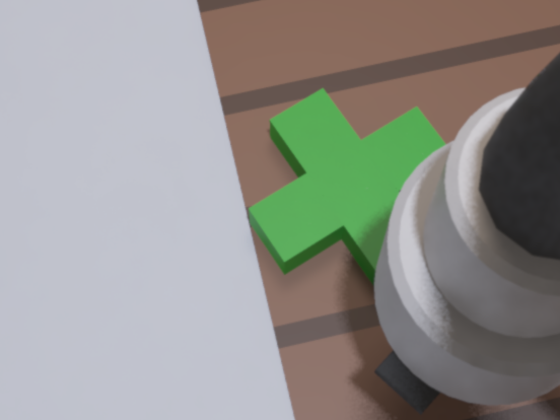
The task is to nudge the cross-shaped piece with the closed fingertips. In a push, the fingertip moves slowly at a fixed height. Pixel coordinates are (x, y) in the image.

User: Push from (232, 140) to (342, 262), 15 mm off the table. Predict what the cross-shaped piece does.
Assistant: It slides, and turns counterclockwise by about 50° (seen from above).
